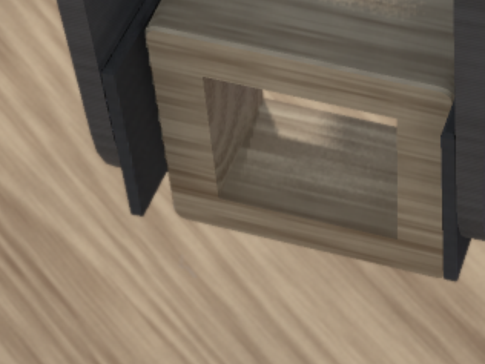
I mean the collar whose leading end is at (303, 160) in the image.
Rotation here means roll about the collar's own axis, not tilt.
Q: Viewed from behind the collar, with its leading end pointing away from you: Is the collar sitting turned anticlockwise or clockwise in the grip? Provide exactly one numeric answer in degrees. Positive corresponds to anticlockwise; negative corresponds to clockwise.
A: 3
